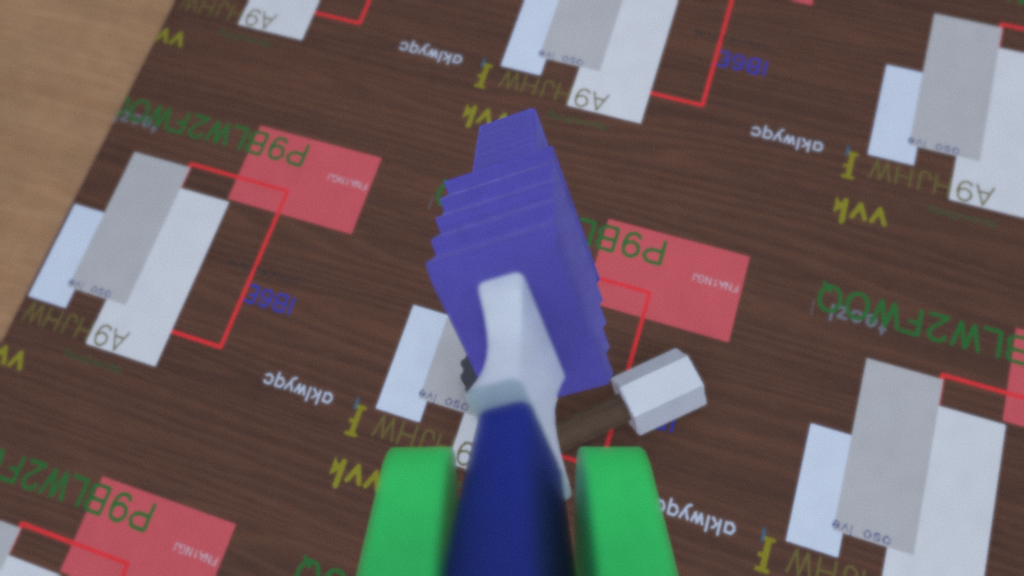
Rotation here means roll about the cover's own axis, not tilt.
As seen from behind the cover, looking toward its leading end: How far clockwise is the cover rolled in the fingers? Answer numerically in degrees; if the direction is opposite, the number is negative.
-19
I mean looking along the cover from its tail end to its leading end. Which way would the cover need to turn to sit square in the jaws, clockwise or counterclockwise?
clockwise
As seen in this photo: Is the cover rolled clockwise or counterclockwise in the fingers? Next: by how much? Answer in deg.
19° counterclockwise
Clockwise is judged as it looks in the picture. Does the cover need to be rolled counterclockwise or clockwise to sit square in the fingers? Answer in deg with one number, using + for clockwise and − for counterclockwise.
19
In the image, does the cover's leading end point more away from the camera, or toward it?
away
